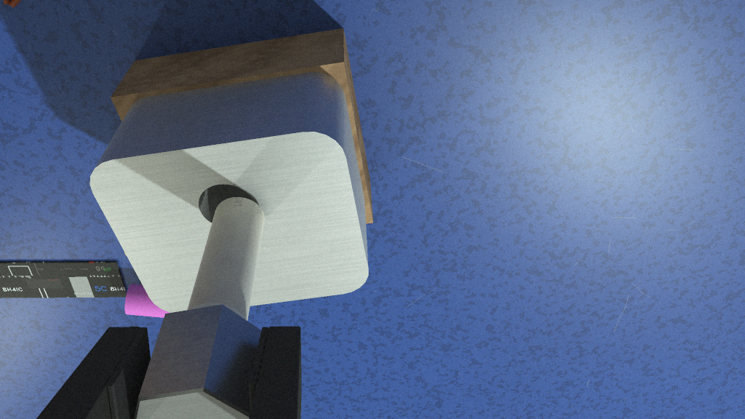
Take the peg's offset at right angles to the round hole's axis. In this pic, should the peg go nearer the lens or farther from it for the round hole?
Nearer
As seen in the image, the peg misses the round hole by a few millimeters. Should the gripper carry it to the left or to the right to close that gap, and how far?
To the left, 4.5 mm
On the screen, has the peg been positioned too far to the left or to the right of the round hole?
It has been positioned too far to the right.
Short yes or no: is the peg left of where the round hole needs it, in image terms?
No
